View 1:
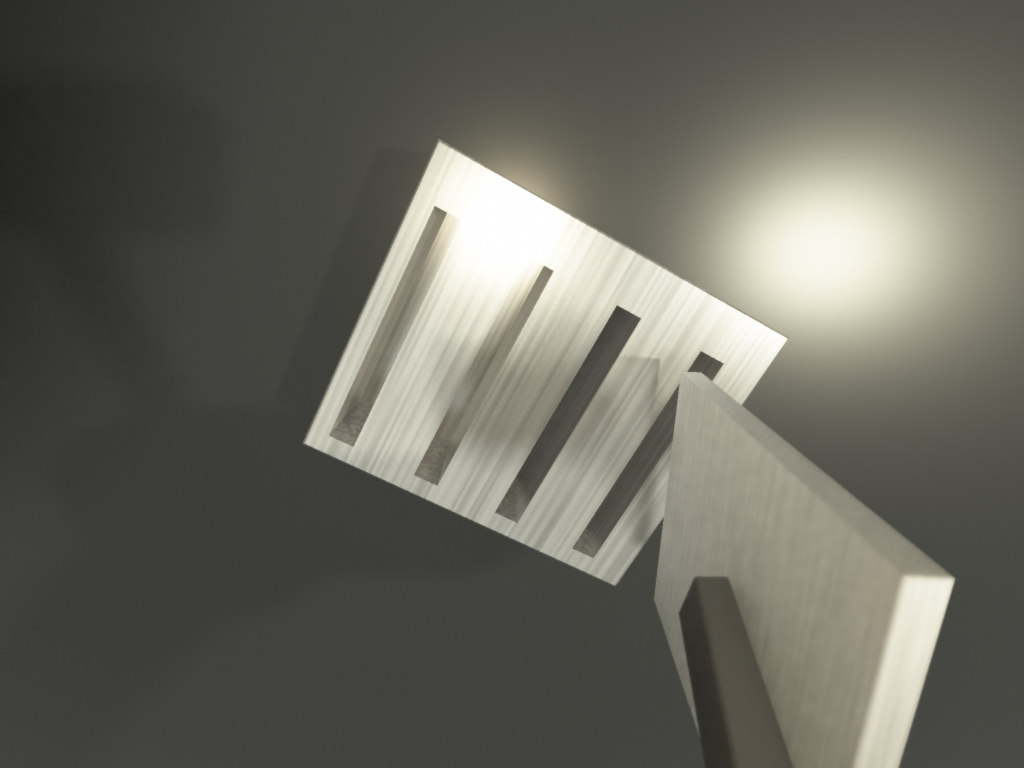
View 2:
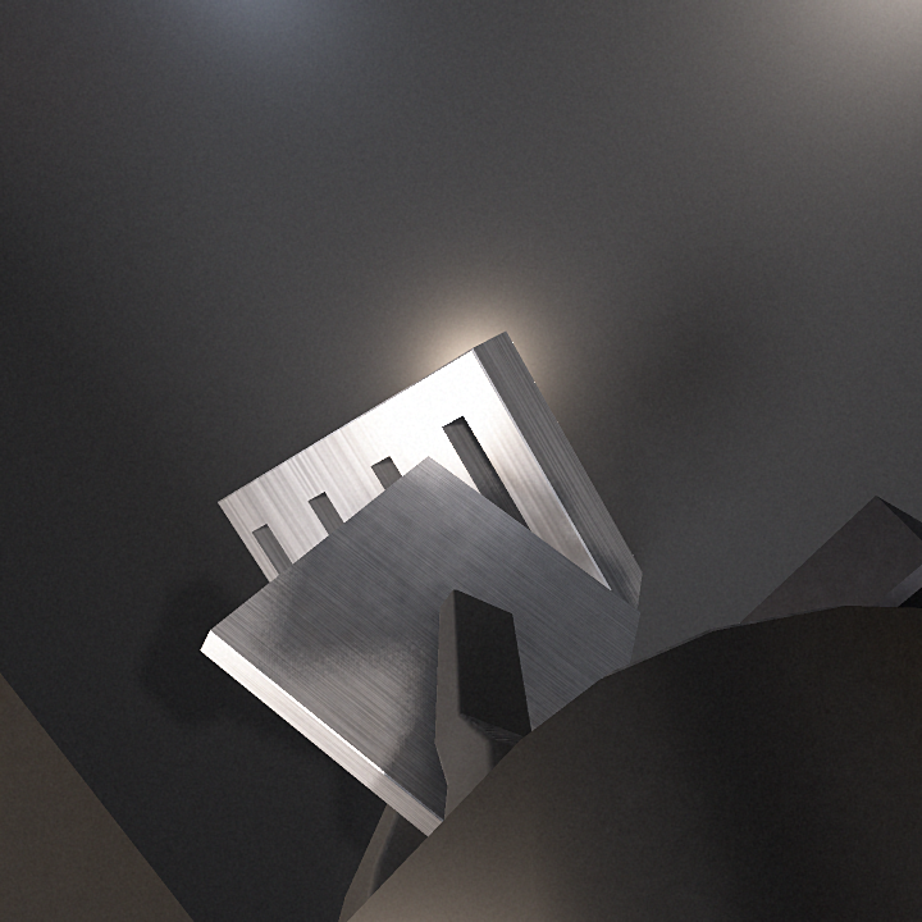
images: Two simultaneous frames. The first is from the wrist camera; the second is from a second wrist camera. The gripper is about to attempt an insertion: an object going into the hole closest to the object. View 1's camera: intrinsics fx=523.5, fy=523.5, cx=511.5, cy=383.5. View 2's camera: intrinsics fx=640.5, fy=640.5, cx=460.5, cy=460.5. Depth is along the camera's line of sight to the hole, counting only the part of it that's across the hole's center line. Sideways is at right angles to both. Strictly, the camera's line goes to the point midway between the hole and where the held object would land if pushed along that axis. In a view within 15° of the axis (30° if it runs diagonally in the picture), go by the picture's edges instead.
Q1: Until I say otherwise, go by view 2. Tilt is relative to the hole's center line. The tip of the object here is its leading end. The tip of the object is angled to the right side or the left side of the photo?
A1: It is angled to the right side.
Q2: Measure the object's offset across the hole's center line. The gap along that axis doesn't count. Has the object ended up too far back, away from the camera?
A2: No
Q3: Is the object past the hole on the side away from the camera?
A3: No
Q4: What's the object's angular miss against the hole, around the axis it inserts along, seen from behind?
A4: 26.4 degrees counterclockwise
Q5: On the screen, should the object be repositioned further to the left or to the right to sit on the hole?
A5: It should be repositioned further to the left.
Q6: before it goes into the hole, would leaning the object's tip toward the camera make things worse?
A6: yes
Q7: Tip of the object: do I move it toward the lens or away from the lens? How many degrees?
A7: Away from the lens, 2.3°
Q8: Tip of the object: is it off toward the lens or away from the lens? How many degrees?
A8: Toward the lens, 2.3°
